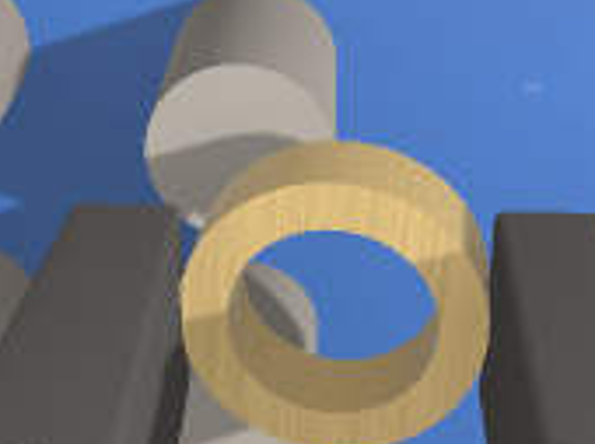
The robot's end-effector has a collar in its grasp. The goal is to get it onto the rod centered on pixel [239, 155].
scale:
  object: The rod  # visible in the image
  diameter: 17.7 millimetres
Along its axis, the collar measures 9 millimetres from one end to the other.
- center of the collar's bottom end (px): (342,275)
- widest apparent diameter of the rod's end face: 190 px
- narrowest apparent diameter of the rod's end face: 173 px
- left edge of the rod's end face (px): (145,146)
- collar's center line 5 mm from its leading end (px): (336,302)
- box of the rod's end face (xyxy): [146, 64, 334, 239]
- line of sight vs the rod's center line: 24 degrees
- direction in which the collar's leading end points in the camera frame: [0.10, -0.53, 0.84]
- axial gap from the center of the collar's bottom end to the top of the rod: 7.3 mm
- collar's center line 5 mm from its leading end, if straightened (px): (341,302)
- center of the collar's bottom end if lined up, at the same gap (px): (234,188)
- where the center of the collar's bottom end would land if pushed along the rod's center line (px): (342,238)
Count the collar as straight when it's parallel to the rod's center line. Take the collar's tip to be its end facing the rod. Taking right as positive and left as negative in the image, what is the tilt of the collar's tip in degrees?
5°
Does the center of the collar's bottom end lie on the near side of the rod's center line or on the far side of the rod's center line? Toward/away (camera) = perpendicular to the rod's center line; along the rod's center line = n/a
far side
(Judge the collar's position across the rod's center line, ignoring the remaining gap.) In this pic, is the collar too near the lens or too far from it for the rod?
Too far
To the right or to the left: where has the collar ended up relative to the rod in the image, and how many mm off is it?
To the right, 10.4 mm
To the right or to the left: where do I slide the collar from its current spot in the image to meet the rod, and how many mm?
To the left, 10.4 mm
